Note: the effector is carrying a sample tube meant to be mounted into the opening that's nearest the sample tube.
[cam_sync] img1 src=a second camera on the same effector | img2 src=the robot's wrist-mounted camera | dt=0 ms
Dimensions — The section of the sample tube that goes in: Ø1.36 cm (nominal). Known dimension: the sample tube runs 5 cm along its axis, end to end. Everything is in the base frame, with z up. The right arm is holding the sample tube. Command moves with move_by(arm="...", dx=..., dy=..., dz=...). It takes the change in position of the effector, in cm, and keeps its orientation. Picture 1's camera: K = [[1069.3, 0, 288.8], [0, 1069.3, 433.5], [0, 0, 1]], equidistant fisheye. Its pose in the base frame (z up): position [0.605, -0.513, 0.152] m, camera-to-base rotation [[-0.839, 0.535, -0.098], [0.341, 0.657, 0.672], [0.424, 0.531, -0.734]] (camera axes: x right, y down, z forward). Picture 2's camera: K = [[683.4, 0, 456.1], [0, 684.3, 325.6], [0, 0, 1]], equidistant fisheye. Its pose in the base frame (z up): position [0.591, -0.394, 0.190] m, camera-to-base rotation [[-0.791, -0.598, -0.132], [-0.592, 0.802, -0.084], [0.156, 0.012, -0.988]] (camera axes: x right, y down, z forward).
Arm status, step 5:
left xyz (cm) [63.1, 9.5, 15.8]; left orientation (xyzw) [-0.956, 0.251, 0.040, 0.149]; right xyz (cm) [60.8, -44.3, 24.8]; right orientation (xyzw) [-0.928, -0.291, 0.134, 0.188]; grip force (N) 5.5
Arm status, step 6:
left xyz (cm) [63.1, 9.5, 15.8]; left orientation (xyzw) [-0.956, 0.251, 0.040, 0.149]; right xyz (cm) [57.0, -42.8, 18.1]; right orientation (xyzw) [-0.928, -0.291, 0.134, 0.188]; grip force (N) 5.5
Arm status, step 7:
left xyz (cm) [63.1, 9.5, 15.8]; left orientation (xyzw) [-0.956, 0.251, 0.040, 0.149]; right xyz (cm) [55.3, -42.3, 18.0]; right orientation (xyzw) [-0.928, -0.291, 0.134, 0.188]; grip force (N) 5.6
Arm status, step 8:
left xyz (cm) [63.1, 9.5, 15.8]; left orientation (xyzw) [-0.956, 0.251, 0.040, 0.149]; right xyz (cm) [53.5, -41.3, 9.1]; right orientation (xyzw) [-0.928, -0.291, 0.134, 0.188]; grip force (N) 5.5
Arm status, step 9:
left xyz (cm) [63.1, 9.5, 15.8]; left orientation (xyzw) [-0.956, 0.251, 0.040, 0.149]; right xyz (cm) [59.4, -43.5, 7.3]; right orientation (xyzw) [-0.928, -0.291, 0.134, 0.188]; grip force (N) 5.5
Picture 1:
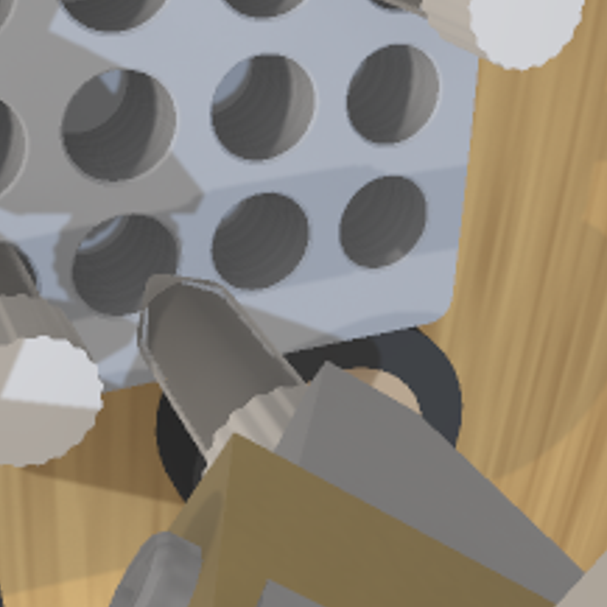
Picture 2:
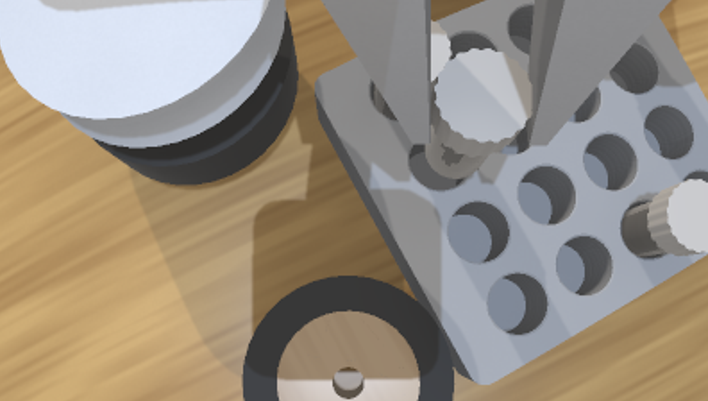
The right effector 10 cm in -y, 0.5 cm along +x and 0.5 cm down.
move_by(arm="right", dx=0.5, dy=-10.0, dz=-0.5)
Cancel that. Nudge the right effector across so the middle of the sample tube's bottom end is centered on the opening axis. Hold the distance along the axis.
move_by(arm="right", dx=0.2, dy=-0.1, dz=0.0)
